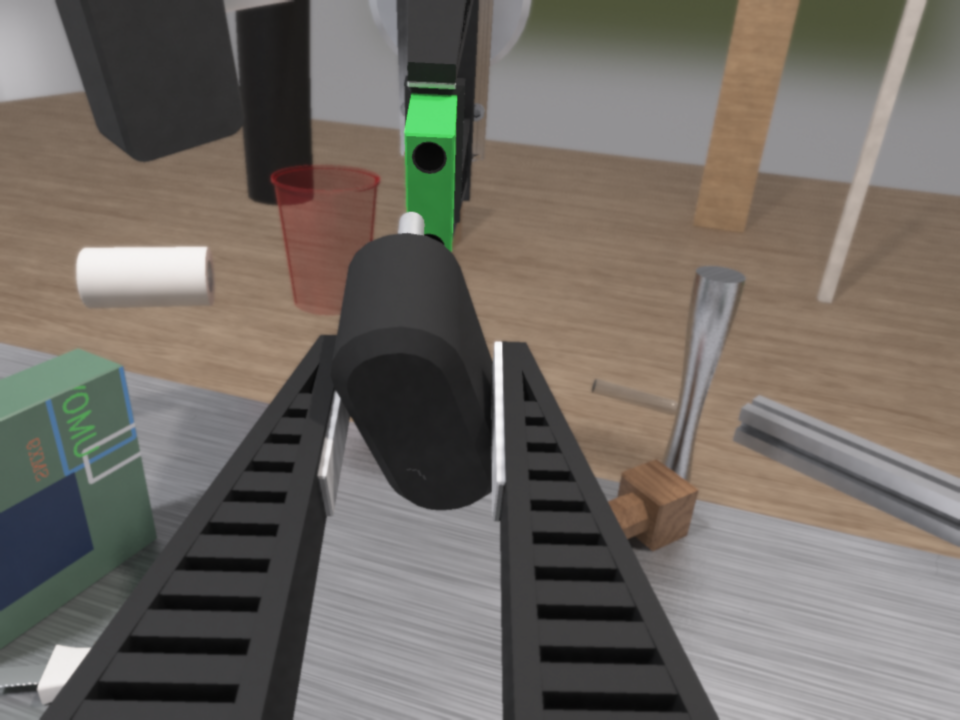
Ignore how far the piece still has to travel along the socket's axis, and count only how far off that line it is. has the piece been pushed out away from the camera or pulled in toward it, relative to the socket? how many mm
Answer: pushed out away from the camera, 6 mm
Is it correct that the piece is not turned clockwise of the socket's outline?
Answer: Yes
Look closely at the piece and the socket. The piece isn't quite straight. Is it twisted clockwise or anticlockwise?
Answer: anticlockwise
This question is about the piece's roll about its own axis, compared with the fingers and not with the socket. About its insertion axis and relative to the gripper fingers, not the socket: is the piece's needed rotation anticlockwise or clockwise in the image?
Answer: clockwise
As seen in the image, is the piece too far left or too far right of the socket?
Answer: Too far right
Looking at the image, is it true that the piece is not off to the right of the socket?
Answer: No
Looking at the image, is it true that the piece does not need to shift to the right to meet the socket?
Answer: Yes
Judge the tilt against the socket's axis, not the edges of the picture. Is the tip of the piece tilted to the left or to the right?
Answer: The tip is tilted to the left.
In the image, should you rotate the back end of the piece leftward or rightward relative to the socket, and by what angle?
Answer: Leftward, 2°
